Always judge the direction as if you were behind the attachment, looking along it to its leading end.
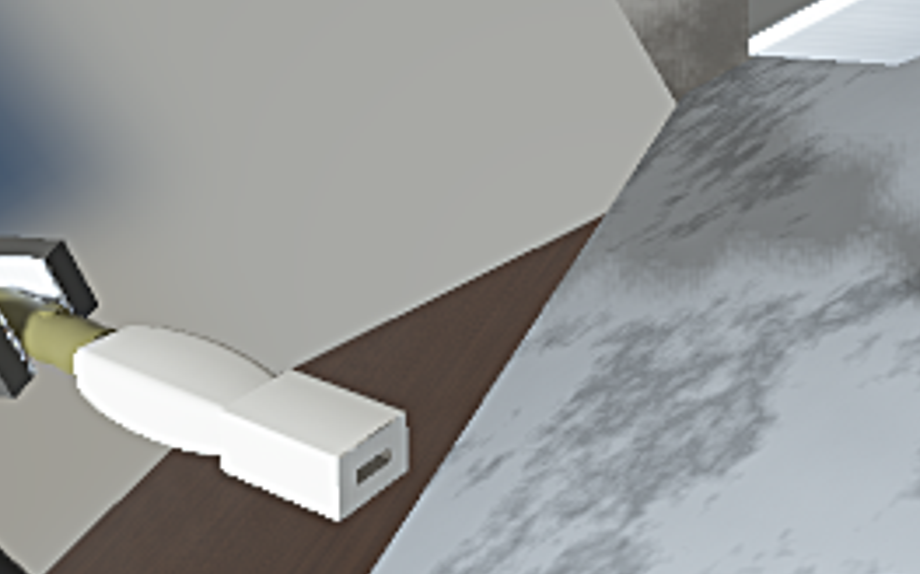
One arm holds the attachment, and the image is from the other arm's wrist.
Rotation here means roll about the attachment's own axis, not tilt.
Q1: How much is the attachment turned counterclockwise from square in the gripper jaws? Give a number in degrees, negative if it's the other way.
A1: 16
